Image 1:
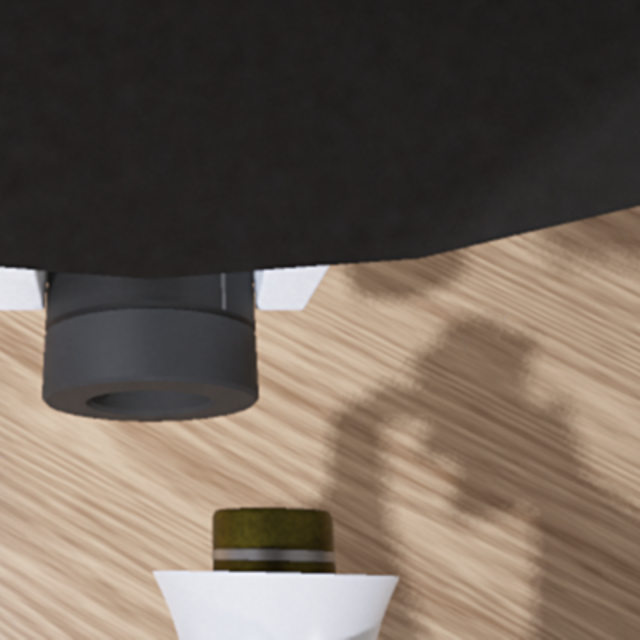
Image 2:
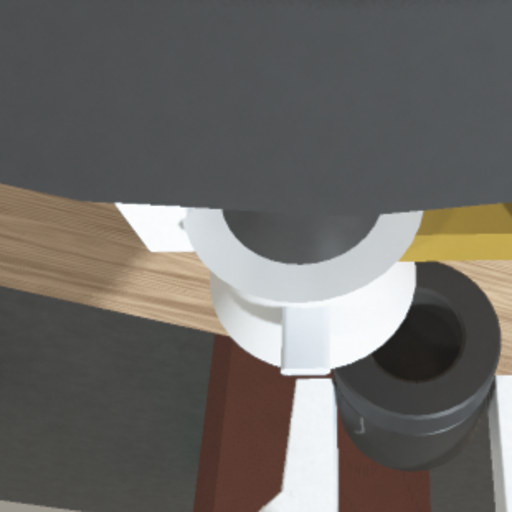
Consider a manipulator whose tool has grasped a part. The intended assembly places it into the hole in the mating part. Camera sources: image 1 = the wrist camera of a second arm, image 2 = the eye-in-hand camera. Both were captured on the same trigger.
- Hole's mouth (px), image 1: (150, 403)
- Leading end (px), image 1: (271, 511)
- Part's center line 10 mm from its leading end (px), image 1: (275, 620)
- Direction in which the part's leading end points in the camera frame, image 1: [0.02, -0.93, 0.36]
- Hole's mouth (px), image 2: (414, 333)
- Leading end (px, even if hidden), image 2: (314, 293)
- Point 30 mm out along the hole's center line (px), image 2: (422, 218)
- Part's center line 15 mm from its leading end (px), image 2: (307, 233)
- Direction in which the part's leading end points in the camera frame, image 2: [0.04, 0.52, 0.85]
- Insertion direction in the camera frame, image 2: [0.06, 0.52, 0.85]
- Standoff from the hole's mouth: 10.7 mm
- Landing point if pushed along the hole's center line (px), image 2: (320, 327)
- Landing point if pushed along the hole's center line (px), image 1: (266, 405)
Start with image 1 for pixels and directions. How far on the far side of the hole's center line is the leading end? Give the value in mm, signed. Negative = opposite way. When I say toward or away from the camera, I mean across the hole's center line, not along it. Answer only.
+2.0
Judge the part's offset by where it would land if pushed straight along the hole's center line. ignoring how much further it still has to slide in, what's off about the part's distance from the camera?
it's too far
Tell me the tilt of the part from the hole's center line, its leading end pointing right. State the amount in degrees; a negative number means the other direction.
+1
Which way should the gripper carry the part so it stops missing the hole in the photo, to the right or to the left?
It should carry it to the left.
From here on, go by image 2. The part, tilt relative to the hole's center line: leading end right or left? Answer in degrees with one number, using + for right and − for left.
-1
